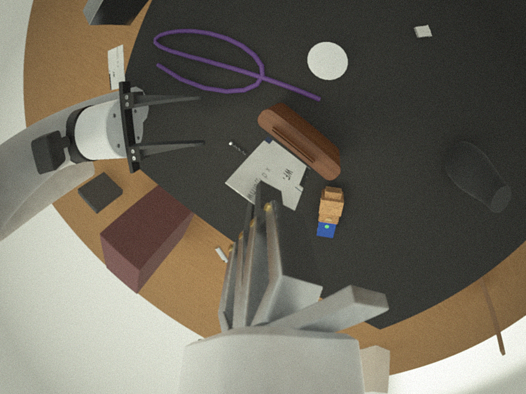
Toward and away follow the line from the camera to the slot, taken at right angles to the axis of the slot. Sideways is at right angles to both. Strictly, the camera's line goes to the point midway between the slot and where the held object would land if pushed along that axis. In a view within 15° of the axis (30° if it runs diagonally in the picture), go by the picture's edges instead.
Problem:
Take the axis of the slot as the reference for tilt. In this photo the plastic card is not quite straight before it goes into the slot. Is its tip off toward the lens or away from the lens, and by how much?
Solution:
Toward the lens, 7°
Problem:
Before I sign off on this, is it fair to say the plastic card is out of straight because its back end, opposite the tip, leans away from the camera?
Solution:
Yes
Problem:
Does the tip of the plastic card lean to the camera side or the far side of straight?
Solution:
It leans to the camera side, by 7°.
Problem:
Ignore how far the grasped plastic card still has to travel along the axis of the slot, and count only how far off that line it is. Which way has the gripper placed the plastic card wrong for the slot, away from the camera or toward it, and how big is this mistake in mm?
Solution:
Away from the camera, 5.4 mm.
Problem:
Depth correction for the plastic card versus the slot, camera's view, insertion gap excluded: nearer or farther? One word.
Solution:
nearer
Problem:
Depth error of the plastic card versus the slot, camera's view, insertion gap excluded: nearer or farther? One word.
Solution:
farther
